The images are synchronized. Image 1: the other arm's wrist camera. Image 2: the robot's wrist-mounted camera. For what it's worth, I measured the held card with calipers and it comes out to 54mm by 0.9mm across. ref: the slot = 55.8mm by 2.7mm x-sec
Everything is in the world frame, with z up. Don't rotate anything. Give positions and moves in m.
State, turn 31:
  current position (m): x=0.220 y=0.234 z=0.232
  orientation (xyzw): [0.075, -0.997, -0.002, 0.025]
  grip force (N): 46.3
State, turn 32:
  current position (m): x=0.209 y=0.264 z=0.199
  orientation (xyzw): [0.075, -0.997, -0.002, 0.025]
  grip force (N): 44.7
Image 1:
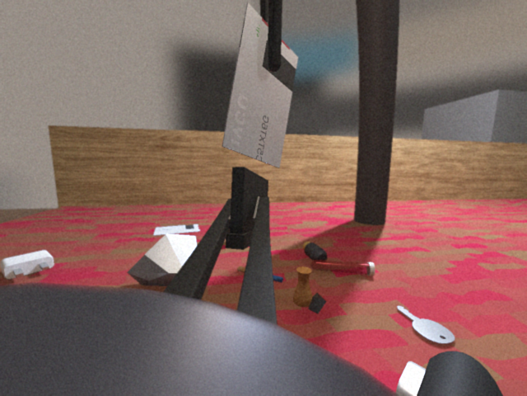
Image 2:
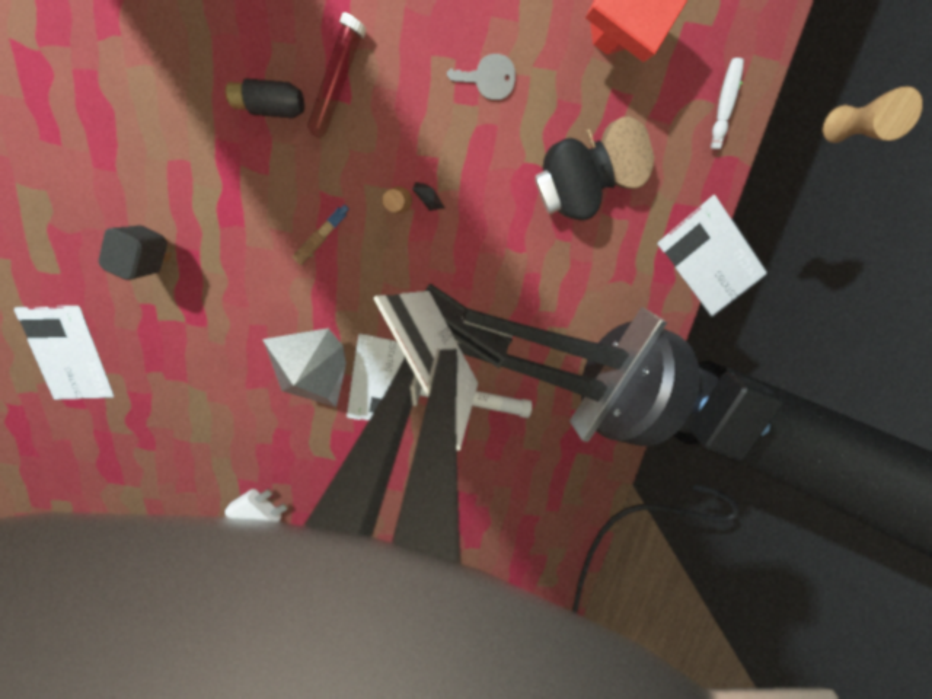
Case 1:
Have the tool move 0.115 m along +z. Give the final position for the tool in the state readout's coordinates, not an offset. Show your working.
Now at x=0.209 y=0.264 z=0.199
Move by x=0.000 y=0.000 z=0.115
x: 0.209 + 0.000 = 0.209
y: 0.264 + 0.000 = 0.264
z: 0.199 + 0.115 = 0.314
Final answer: x=0.209 y=0.264 z=0.314

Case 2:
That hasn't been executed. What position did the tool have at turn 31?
x=0.220 y=0.234 z=0.232

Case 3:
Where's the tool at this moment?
x=0.209 y=0.264 z=0.199
